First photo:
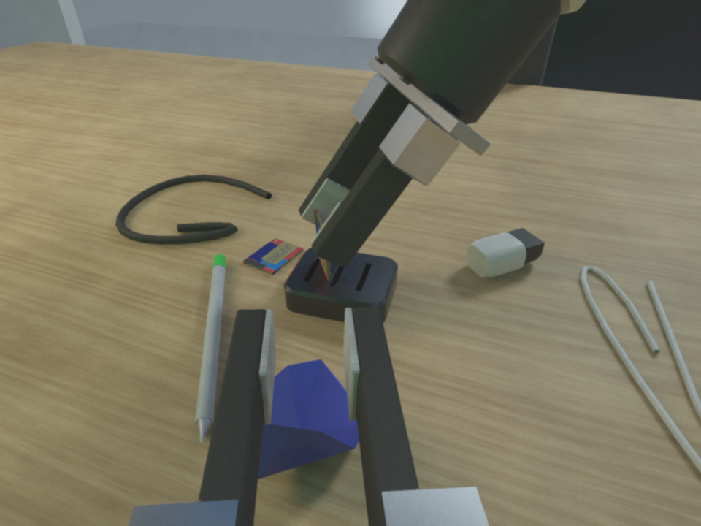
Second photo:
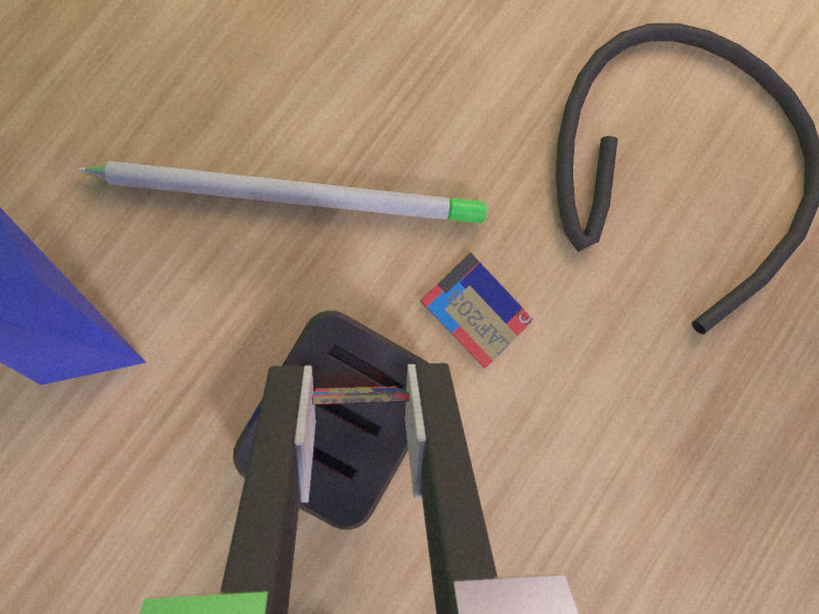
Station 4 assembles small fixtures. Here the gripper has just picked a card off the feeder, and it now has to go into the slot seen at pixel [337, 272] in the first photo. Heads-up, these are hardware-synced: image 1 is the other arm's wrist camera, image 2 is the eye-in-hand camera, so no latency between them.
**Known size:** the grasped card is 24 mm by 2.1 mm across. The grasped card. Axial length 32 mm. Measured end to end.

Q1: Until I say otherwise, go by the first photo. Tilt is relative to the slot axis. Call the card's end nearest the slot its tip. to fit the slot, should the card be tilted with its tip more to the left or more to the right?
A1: left
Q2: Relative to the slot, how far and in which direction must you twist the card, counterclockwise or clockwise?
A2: Twist it 30.8° clockwise.
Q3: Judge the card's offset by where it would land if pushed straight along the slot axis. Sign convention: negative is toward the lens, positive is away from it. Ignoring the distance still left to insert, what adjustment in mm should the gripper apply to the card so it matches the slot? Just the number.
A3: -2.8
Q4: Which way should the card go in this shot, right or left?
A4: It should go right.
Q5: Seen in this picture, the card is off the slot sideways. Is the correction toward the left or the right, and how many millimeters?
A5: Toward the right, 7.2 mm
